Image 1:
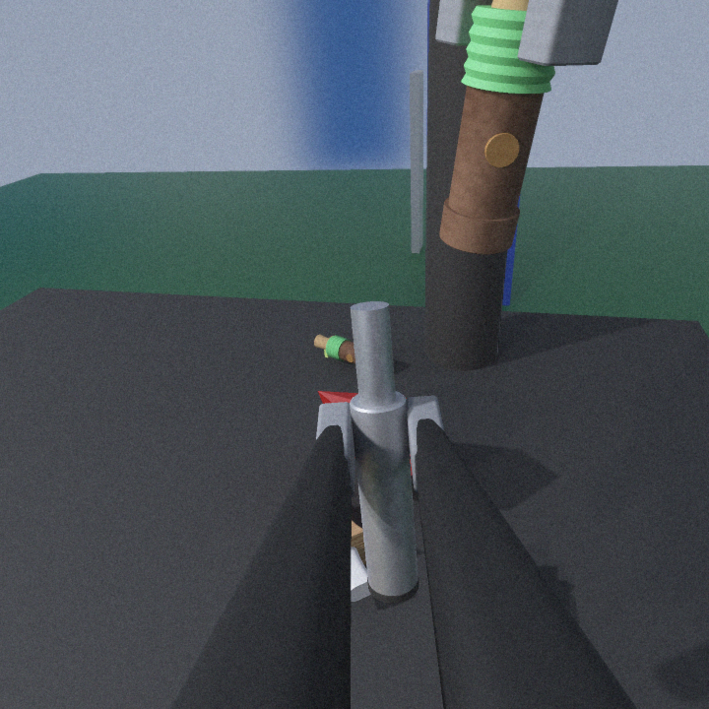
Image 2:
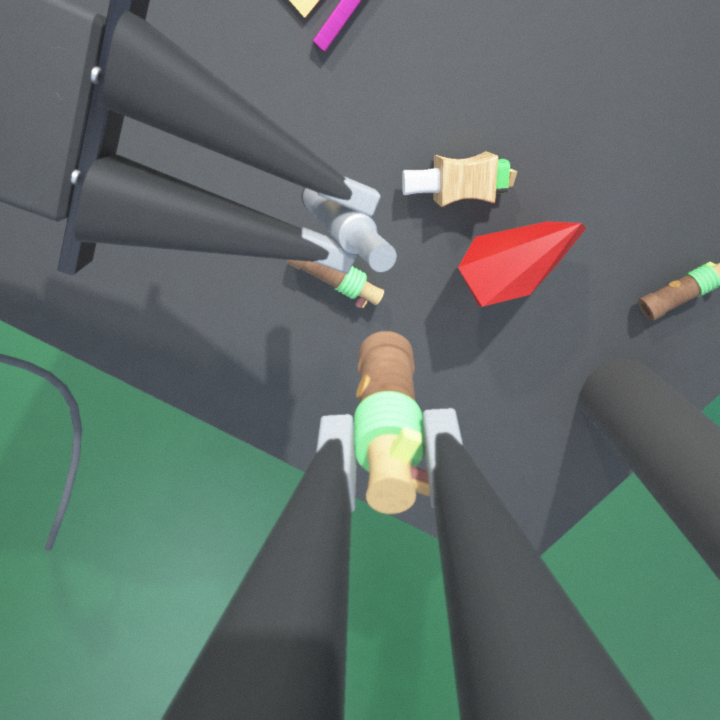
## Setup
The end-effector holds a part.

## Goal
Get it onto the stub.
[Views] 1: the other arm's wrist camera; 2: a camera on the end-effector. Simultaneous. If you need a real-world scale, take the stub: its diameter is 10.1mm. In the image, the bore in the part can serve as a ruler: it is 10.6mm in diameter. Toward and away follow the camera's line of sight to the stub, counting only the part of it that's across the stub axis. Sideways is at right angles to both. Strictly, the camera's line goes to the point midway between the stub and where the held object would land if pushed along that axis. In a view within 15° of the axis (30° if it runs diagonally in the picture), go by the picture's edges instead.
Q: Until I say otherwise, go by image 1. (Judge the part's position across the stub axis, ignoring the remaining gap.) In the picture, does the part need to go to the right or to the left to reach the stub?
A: It needs to go to the left.
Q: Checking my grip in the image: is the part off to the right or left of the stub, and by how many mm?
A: Right, 28.3 mm
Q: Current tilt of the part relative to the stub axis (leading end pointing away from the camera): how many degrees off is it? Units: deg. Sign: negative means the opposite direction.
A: +17
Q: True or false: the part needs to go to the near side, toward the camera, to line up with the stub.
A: True
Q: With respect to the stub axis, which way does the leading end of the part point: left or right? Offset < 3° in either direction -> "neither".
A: Left
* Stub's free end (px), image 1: (369, 306)
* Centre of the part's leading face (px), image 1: (475, 239)
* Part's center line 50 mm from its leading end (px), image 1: (519, 15)
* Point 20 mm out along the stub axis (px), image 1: (362, 227)
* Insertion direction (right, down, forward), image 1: [0.09, 0.94, 0.31]
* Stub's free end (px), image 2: (382, 258)
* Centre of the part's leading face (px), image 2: (385, 354)
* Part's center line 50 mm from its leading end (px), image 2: (389, 449)
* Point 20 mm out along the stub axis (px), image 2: (405, 279)
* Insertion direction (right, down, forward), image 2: [-0.32, -0.49, 0.81]
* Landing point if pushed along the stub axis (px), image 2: (372, 337)
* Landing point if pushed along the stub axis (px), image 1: (476, 289)
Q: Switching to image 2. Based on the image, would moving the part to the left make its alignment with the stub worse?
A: Yes
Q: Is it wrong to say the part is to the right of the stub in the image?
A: Yes
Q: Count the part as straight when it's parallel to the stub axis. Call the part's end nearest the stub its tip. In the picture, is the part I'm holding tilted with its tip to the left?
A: No
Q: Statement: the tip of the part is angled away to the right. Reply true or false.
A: true
